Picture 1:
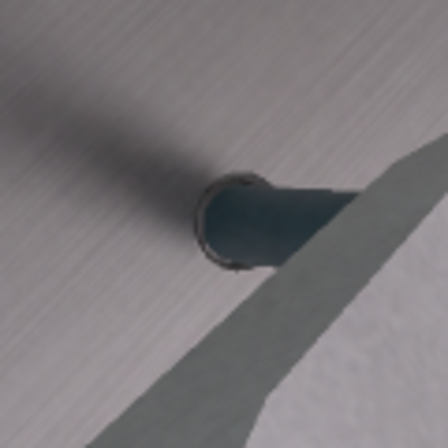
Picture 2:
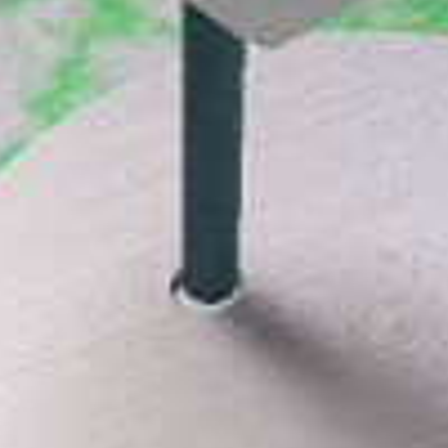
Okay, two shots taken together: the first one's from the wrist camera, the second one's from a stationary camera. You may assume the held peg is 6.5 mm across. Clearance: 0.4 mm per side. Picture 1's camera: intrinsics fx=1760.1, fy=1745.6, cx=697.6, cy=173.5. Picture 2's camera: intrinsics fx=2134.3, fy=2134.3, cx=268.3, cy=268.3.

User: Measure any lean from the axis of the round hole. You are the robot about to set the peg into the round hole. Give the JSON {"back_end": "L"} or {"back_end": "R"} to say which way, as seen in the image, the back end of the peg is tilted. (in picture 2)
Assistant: {"back_end": "R"}
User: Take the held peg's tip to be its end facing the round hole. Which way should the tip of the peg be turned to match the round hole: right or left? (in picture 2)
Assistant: Right
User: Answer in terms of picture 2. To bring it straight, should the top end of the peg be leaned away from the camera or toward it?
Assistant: Lean it 3 degrees away from the camera.
